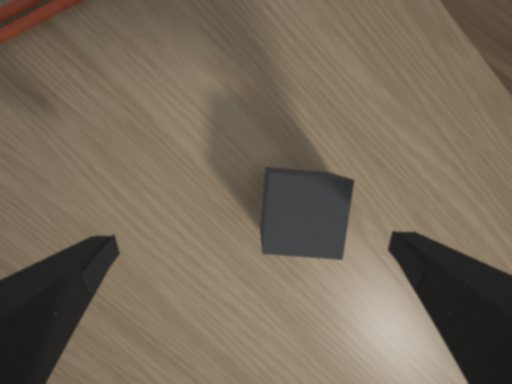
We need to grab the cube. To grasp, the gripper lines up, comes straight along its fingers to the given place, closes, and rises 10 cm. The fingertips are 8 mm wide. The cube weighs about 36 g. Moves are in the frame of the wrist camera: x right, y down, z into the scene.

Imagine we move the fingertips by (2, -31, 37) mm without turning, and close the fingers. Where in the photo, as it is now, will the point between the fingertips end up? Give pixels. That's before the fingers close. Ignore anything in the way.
(259, 164)

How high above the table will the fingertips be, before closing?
7 mm

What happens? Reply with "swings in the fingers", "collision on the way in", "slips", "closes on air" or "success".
success
